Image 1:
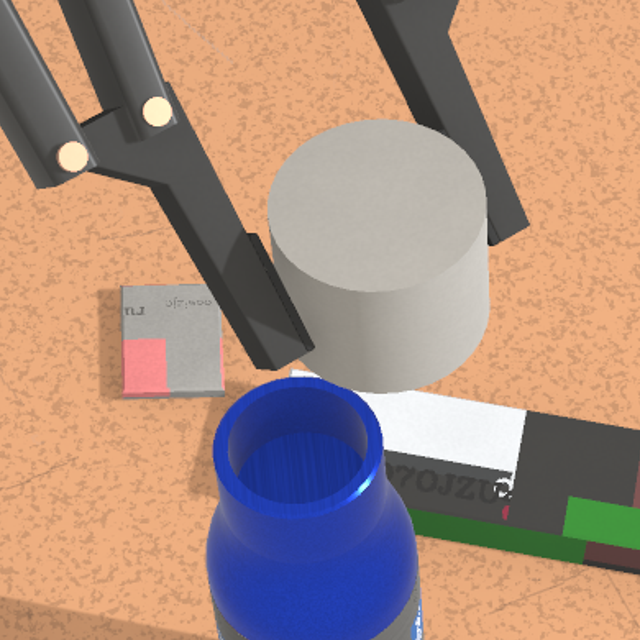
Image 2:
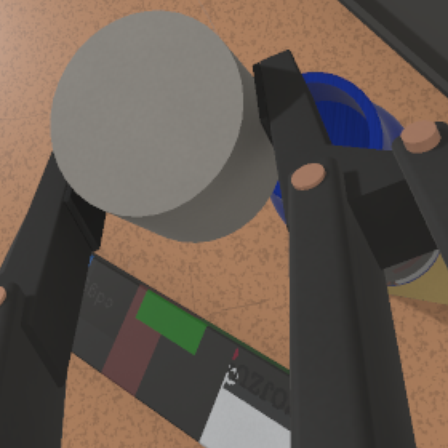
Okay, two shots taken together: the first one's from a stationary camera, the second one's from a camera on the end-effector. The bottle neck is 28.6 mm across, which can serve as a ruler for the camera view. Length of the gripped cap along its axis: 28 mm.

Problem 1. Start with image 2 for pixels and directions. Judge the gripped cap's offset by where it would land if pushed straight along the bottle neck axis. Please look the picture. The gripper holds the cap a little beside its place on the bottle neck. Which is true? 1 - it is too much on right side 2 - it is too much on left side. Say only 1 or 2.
2
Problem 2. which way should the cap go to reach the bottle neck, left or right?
right
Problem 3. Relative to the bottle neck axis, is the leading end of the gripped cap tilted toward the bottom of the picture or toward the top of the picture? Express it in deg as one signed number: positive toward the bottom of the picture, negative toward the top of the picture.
0
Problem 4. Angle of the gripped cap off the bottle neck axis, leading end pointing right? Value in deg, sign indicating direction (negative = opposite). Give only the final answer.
0
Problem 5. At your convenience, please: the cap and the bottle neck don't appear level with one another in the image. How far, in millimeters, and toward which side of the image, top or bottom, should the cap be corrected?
Toward the top, 6.0 mm
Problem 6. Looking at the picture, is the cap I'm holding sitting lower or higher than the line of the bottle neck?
lower
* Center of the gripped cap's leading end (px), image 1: (384, 308)
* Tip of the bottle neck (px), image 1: (297, 444)
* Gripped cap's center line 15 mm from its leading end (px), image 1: (380, 252)
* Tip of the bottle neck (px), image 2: (312, 136)
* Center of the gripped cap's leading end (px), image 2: (196, 147)
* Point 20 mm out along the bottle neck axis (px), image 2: (291, 110)
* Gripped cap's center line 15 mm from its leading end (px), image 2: (169, 127)
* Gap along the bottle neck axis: 22.3 mm
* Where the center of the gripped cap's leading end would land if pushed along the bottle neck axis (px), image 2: (230, 173)
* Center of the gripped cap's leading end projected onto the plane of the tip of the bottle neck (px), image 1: (391, 386)
